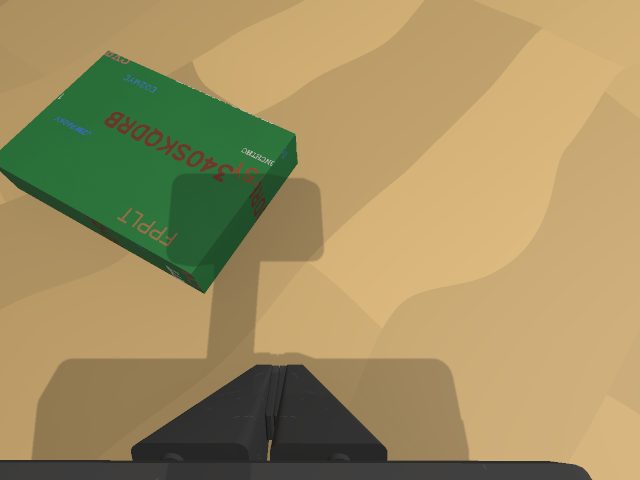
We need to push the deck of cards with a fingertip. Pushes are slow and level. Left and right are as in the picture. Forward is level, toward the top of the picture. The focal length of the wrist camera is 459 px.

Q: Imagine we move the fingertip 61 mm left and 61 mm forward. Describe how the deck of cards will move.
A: It slides, and turns clockwise by about 20° (seen from above).

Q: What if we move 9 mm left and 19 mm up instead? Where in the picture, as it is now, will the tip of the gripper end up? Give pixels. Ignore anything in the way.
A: [243, 365]

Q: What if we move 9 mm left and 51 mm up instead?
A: [221, 334]

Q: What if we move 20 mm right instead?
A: [341, 376]
